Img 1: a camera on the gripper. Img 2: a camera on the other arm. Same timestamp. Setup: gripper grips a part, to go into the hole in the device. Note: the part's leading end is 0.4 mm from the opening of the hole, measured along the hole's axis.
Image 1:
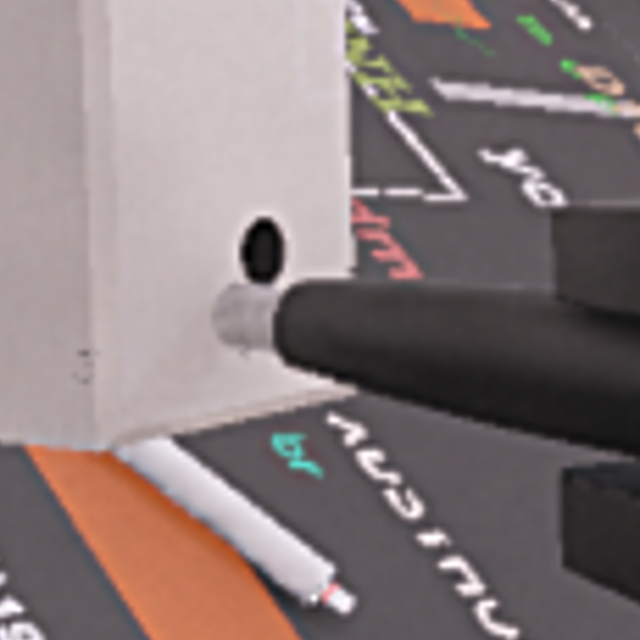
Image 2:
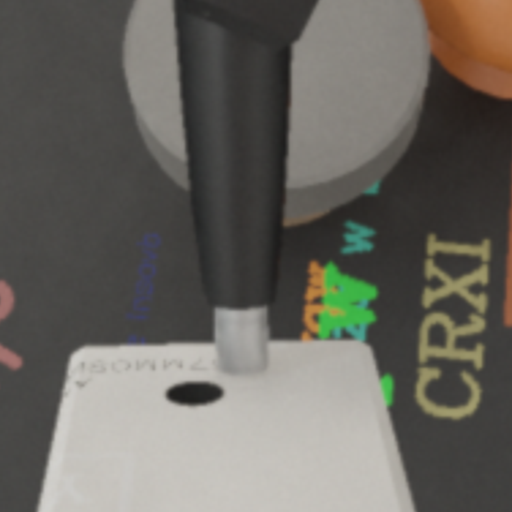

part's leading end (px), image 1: (232, 314)
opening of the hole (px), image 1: (263, 252)
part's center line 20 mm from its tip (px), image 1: (521, 358)
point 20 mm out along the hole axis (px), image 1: (548, 266)
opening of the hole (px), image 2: (194, 393)
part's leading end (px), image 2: (242, 367)
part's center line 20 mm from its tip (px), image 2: (235, 88)
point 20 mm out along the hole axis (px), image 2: (185, 111)
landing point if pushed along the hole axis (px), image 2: (242, 372)
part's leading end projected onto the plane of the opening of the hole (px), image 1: (226, 313)
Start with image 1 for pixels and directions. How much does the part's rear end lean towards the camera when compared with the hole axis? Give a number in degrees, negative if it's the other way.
-1
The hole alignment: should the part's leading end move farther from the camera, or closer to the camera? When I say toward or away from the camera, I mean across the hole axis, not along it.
farther
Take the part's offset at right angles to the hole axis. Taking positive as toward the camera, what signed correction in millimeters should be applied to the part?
-2.9 mm
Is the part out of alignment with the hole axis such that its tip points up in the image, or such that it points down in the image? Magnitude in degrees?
up, 4 degrees
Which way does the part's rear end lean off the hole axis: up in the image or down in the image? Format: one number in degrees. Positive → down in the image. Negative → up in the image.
+4
